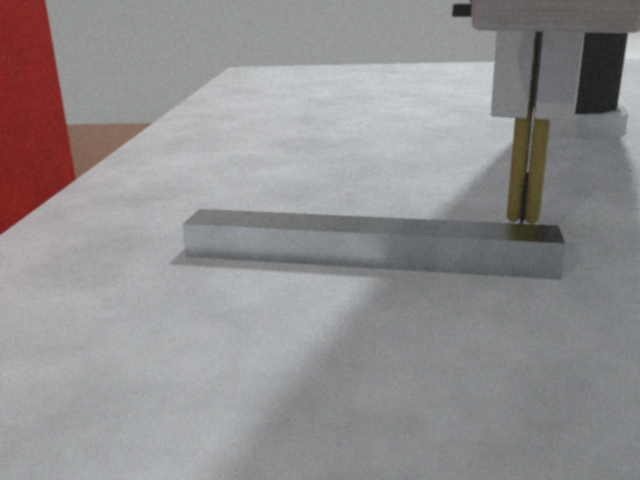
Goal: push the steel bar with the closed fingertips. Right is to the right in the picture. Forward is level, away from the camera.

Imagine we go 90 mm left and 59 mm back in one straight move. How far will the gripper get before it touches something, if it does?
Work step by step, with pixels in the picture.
Path of the gripper's tip: (523, 217) to (361, 266)
Height above the table: 12 mm to 12 mm
After 25 mm, a finger hits the steel bar at (499, 222).
Answer: About 25 mm
